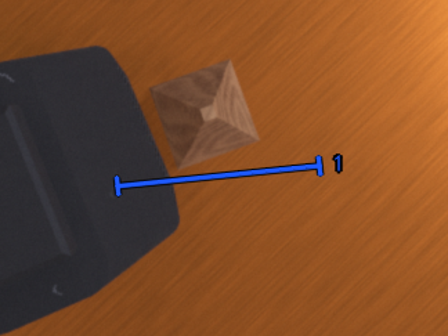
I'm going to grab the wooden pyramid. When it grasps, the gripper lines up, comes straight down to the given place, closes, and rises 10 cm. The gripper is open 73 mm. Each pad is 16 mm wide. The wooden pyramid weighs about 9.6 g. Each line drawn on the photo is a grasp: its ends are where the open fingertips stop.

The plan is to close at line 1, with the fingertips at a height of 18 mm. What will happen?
The fingers miss it, and close on air.
